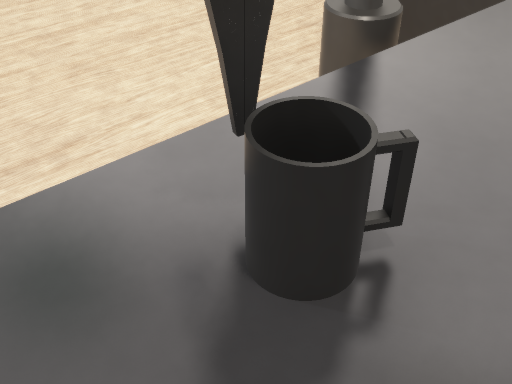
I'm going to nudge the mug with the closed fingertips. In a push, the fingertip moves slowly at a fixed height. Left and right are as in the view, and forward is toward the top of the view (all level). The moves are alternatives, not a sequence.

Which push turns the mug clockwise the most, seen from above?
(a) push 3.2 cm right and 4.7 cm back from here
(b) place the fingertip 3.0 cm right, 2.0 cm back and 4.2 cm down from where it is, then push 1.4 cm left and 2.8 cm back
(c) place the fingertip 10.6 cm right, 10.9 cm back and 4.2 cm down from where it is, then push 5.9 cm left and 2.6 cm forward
(c)

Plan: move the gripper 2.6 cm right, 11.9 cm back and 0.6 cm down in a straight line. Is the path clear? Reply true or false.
false

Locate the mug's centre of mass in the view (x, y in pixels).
(315, 205)

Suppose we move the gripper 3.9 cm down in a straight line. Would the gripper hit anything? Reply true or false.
false

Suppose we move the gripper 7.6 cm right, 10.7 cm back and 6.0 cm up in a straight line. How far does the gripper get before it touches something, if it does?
About 4.5 cm
